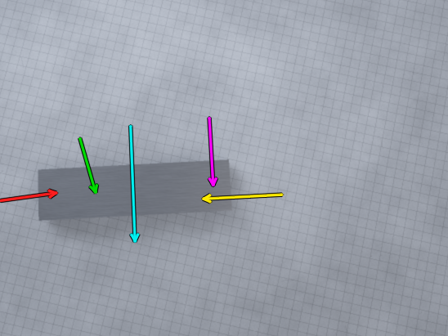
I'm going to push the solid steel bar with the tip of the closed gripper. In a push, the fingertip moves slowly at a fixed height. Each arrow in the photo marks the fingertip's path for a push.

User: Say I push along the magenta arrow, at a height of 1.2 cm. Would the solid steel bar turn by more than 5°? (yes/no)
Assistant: yes
